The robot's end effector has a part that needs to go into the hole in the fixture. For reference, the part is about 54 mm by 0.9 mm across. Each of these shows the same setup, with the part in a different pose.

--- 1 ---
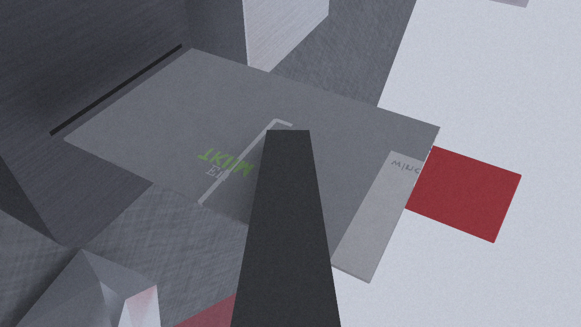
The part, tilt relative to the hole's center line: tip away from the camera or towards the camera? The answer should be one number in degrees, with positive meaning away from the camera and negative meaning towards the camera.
0

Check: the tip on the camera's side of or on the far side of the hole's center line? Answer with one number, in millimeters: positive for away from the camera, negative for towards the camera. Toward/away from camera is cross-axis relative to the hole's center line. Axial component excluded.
0.0

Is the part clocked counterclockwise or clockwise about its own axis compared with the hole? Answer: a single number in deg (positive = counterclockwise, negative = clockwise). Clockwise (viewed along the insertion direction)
0

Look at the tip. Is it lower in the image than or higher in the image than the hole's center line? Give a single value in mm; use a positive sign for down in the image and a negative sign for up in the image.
0.0

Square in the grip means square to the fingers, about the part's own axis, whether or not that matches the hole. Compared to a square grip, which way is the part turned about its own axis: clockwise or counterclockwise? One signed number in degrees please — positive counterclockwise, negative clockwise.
0

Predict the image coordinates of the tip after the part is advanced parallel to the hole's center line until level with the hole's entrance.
(124, 83)

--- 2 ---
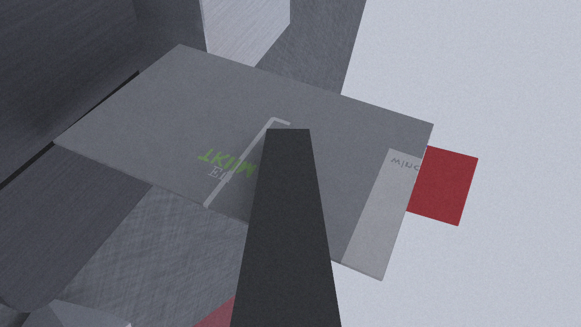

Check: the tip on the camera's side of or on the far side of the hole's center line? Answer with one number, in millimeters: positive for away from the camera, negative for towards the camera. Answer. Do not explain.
10.0

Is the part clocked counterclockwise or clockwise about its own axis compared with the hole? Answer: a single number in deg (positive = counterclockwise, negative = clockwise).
0

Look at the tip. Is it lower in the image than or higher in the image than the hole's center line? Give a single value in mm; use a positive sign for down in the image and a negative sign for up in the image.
-13.5

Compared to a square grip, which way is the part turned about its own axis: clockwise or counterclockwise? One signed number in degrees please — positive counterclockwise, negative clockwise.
0

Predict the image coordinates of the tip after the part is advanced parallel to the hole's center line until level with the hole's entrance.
(115, 83)

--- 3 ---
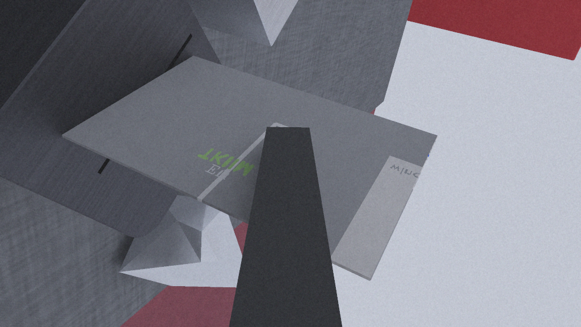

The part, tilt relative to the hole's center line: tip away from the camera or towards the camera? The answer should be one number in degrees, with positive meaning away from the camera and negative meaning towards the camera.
0

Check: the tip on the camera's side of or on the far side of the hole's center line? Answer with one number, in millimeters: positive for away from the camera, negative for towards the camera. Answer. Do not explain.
-6.3

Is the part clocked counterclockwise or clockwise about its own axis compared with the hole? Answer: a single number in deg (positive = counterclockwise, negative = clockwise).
-29

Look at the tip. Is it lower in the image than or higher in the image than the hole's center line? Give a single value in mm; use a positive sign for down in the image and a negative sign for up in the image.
-1.5

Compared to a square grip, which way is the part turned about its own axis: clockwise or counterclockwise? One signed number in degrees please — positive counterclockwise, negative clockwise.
-4

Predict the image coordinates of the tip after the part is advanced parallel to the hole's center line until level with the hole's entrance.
(136, 90)

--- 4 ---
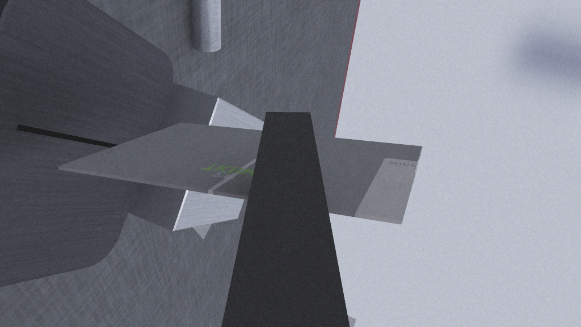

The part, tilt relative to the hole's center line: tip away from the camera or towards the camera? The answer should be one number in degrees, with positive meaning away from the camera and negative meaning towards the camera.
7

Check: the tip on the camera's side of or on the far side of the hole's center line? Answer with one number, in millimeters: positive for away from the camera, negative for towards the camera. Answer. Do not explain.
3.3

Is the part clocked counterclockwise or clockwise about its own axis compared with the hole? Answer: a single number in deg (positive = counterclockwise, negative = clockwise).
23

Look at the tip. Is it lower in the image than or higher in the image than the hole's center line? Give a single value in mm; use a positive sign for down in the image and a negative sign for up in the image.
-4.2

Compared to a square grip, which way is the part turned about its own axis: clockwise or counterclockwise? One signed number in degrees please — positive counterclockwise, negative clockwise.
-25

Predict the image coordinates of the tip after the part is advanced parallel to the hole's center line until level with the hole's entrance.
(104, 131)

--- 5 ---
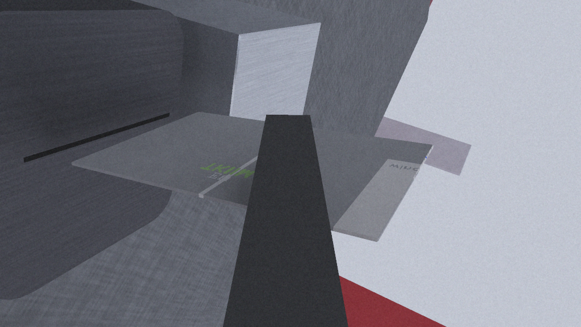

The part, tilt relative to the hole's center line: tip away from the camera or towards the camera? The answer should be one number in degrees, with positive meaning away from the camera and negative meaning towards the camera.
7

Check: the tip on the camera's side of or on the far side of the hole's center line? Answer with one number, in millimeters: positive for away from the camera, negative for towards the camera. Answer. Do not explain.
7.9

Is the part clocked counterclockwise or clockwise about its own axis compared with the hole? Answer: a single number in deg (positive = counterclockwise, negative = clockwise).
3

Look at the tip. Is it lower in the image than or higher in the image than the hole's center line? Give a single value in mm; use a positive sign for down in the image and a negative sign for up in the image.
-4.3

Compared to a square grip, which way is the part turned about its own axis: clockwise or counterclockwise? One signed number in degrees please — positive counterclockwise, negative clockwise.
-19

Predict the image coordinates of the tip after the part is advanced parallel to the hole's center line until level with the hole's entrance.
(131, 128)

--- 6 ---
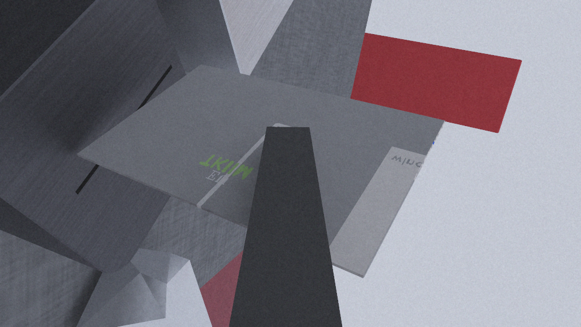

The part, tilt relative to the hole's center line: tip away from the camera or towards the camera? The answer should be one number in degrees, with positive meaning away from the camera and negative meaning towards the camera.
10

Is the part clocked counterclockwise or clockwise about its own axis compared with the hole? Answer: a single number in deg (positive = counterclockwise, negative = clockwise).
-13

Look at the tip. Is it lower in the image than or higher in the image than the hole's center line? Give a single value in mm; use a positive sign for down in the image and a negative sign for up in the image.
-7.3

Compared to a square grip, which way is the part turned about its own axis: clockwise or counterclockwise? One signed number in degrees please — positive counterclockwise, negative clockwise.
1

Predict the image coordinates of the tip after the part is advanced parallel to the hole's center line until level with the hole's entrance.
(134, 101)

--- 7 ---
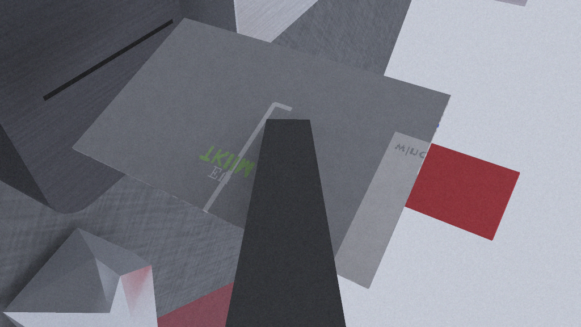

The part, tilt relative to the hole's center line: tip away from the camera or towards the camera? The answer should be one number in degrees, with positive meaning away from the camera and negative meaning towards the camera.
0

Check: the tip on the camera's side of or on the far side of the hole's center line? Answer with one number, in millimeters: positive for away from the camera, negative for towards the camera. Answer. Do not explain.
-5.1

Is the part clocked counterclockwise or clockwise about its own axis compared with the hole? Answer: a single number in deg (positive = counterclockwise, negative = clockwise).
17

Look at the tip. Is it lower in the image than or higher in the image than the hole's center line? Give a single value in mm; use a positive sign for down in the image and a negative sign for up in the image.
4.9

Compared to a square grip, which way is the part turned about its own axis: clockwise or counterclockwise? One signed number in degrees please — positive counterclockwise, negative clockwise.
17

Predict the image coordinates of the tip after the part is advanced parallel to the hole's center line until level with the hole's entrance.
(99, 65)

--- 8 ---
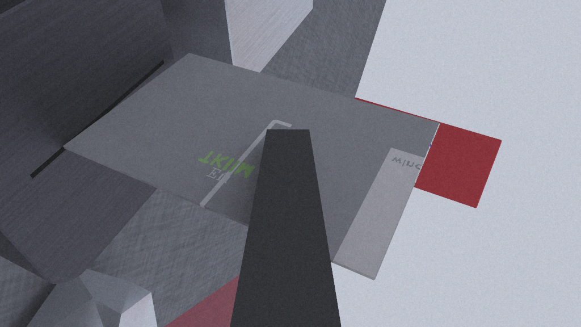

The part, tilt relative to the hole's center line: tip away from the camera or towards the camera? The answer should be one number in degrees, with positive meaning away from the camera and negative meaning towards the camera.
4

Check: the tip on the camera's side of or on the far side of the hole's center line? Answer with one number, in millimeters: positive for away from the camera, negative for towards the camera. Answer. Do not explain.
7.3

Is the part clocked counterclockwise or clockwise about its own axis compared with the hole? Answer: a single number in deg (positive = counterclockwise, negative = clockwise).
-3

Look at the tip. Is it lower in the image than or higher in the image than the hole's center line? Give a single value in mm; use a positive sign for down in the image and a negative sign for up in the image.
-7.5

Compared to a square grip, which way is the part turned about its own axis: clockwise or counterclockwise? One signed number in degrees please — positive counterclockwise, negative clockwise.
0

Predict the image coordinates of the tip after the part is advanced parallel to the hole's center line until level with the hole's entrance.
(131, 93)
